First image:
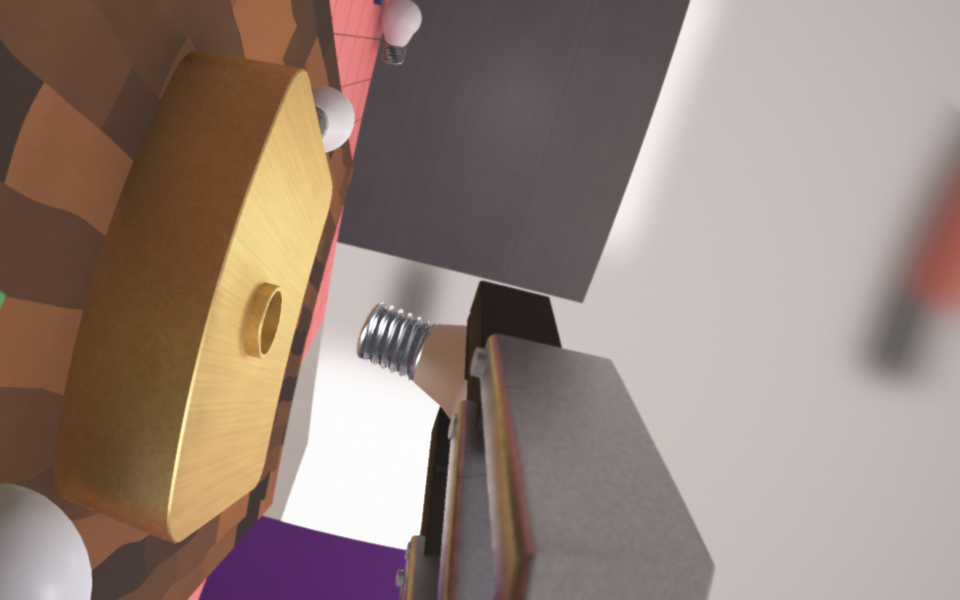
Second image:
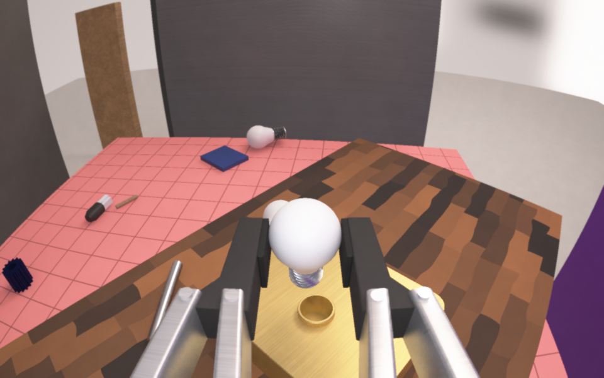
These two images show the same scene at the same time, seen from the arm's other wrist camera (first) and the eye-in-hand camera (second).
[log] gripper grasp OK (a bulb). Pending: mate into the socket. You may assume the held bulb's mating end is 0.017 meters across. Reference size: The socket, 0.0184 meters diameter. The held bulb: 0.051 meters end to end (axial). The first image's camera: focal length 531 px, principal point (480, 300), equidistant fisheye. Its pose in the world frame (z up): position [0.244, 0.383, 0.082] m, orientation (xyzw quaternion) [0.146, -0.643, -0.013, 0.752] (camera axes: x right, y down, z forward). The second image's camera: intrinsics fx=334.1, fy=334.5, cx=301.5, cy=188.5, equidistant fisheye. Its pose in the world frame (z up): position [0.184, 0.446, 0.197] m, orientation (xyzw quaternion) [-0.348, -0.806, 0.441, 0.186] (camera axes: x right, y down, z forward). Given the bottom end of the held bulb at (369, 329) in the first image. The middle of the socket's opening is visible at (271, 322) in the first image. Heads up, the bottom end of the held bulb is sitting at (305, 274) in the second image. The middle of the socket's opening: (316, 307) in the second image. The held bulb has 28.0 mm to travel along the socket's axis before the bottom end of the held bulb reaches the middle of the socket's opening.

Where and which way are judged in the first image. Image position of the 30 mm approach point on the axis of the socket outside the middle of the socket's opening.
(373, 348)

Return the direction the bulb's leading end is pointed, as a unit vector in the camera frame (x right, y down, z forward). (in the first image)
[-0.93, -0.36, 0.11]

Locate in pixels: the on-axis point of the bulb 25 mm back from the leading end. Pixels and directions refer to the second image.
(305, 248)

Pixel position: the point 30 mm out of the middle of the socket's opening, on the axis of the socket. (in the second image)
(317, 271)

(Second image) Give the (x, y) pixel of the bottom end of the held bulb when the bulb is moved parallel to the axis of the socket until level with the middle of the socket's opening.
(305, 307)

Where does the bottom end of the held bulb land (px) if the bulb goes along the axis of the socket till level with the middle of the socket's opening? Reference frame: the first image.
(272, 305)

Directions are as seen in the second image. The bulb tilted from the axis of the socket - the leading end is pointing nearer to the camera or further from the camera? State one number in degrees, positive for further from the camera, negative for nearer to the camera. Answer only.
+16

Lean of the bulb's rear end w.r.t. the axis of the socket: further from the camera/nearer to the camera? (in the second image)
Nearer

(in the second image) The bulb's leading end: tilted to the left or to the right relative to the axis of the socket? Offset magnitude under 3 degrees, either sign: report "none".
none

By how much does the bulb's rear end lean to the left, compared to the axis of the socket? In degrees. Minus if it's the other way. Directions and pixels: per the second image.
0

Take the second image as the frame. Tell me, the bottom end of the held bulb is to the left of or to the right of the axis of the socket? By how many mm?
5.9 mm left

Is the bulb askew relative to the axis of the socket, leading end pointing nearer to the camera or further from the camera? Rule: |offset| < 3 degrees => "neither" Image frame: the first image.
Further

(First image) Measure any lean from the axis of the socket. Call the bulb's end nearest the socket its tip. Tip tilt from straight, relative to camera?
13° away from the camera.
